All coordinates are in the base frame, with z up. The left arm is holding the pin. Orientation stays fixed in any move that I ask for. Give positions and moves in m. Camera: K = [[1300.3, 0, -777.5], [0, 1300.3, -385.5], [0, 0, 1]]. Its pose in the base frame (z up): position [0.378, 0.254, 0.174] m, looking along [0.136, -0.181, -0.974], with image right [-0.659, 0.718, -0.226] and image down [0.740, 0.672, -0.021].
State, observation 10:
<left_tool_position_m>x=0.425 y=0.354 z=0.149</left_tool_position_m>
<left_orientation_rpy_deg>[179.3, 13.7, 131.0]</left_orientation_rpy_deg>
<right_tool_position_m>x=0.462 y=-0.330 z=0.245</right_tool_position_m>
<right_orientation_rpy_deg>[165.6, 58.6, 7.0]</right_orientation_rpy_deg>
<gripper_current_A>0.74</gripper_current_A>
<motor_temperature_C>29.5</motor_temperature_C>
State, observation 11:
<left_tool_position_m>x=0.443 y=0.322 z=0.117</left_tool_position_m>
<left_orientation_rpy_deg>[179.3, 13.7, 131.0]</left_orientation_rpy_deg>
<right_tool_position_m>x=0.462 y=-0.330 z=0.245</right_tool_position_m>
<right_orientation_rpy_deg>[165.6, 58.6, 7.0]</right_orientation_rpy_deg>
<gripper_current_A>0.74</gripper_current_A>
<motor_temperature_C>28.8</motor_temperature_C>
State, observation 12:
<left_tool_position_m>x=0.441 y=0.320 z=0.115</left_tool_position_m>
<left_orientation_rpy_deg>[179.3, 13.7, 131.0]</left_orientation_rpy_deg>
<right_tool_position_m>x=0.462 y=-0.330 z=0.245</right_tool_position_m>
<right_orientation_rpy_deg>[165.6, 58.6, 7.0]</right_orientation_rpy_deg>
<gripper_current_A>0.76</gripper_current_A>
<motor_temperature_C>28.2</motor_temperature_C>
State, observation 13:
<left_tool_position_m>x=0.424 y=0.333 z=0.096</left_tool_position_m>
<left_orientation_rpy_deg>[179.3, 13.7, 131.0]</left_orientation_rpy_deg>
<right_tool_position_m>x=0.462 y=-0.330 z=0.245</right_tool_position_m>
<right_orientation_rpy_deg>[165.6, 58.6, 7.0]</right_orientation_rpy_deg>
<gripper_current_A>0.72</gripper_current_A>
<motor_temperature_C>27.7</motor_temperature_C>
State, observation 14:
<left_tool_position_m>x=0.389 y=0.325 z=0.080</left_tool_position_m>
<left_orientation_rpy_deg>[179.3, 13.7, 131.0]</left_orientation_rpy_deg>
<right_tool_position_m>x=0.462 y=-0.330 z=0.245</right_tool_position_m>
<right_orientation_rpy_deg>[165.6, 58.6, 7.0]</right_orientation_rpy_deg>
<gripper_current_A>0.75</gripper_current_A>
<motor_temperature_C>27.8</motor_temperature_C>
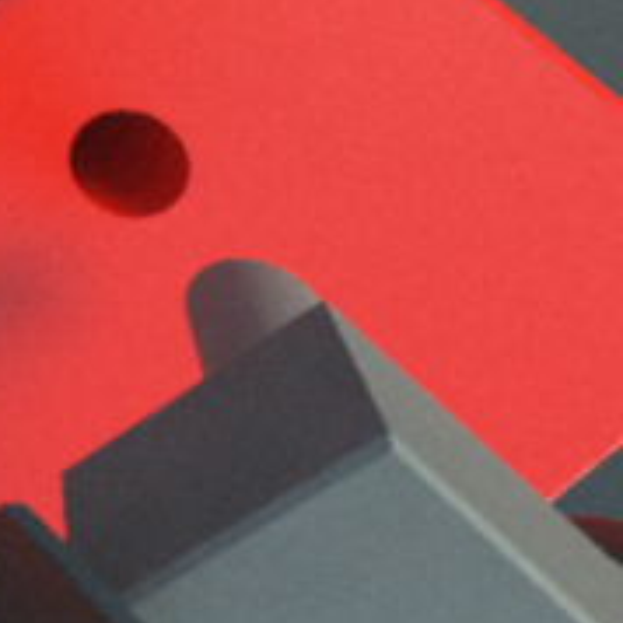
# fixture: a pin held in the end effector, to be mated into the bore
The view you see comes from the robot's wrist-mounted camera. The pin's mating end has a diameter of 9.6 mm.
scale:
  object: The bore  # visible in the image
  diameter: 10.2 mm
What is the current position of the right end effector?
x=0.462 y=-0.330 z=0.245
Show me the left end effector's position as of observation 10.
x=0.425 y=0.354 z=0.149
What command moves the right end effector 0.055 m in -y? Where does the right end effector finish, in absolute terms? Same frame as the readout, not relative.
x=0.462 y=-0.385 z=0.245
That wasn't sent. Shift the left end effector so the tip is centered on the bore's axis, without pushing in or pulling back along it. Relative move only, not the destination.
x=-0.002 y=-0.006 z=0.000
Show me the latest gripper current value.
0.75 A
